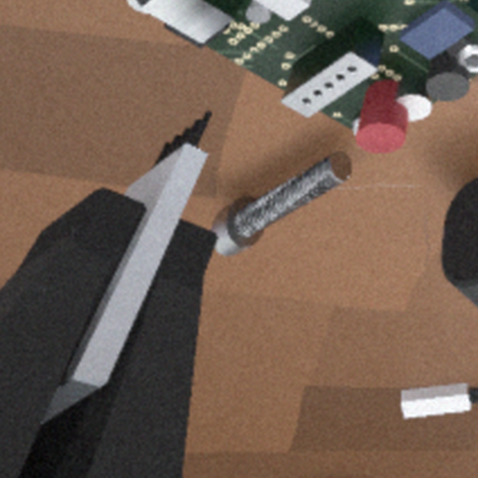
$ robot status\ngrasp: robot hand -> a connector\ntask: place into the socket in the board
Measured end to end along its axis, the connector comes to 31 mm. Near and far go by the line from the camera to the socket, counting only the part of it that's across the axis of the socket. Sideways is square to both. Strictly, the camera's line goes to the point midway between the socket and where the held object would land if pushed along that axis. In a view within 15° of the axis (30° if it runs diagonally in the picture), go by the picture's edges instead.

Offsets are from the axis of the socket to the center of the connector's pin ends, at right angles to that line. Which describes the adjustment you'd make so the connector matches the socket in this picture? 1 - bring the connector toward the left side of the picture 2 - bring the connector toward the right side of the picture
2
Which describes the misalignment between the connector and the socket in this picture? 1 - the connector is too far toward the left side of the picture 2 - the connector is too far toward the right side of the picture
1
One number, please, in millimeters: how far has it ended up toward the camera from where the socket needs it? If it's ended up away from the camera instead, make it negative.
-13 mm
